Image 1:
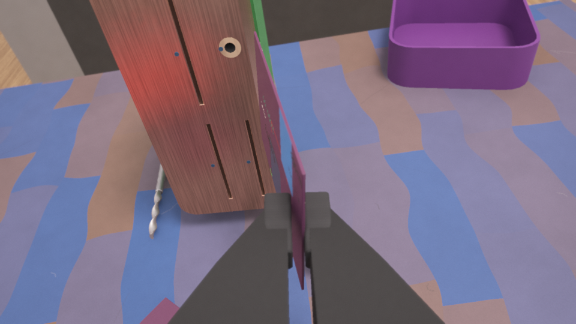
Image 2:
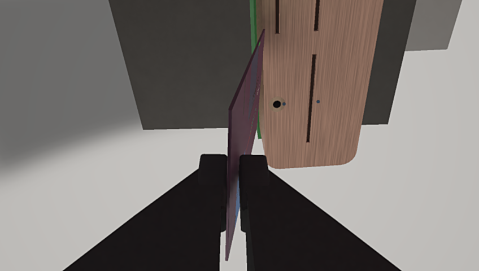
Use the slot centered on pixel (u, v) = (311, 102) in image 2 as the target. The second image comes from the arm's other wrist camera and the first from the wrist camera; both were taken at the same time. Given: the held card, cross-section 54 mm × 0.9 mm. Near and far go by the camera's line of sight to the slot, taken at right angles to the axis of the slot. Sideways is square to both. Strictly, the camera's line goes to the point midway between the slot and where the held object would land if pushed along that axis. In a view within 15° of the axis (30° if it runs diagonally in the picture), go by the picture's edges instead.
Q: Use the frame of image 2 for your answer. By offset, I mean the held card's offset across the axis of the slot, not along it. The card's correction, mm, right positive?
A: 21 mm
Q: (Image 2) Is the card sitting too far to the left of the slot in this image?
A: Yes
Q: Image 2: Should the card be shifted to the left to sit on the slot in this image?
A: No
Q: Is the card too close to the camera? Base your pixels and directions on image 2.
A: Yes.
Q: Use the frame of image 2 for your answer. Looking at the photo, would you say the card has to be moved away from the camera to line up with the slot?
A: Yes
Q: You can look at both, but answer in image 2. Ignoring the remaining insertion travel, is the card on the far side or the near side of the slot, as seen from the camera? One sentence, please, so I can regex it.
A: It is on the near side.
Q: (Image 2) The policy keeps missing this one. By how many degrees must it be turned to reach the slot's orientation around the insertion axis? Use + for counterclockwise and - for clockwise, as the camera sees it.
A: 5.7°
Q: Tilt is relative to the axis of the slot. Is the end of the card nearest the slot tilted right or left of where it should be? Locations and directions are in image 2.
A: right
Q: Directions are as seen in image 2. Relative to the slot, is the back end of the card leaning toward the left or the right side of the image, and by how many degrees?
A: Toward the left side, 9.9 degrees
